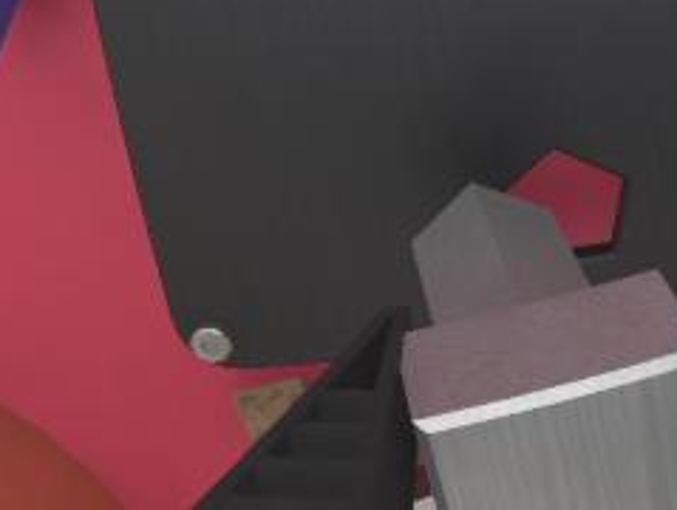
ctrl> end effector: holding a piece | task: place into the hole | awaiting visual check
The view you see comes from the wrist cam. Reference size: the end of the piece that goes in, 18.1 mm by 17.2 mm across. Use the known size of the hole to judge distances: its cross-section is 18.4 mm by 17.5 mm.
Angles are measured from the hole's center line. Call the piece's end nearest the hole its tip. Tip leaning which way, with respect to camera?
Toward the camera.
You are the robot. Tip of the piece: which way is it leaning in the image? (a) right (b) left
b
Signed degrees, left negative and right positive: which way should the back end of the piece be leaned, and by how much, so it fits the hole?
-11°
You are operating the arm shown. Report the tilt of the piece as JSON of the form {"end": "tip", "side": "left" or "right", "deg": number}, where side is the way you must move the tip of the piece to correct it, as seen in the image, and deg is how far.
{"end": "tip", "side": "right", "deg": 11}
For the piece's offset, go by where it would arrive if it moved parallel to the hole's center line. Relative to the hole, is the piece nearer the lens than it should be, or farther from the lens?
Nearer
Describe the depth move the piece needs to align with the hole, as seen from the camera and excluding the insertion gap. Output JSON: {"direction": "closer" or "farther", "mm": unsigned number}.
{"direction": "farther", "mm": 2}
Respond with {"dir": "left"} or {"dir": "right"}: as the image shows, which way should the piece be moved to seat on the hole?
{"dir": "right"}
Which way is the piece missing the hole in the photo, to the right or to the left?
It's missing it to the left.
